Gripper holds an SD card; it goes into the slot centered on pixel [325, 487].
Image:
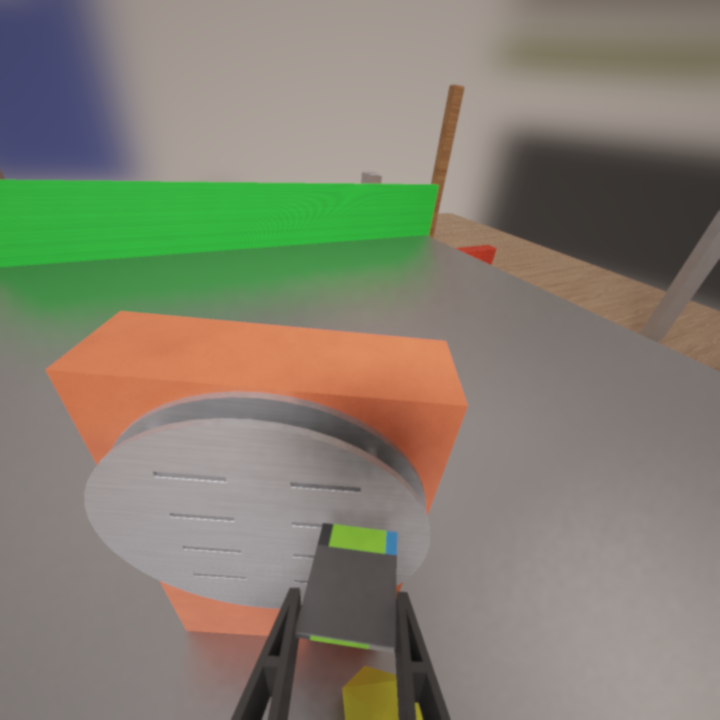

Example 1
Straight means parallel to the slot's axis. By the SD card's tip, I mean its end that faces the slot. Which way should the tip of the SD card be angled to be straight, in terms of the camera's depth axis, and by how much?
Toward the camera, 11°
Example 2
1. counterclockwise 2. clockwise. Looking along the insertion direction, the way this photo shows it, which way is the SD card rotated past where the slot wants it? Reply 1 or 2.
1
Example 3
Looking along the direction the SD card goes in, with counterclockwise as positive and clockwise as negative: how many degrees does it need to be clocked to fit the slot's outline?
-4°
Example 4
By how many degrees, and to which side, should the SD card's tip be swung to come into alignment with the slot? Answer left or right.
6 degrees, left
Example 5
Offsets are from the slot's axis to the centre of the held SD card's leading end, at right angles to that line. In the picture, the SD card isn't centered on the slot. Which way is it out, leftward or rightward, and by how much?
Rightward, 12.4 mm
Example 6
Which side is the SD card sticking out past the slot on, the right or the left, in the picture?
right
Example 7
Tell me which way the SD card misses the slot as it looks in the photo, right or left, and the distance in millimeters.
Right, 12.4 millimeters
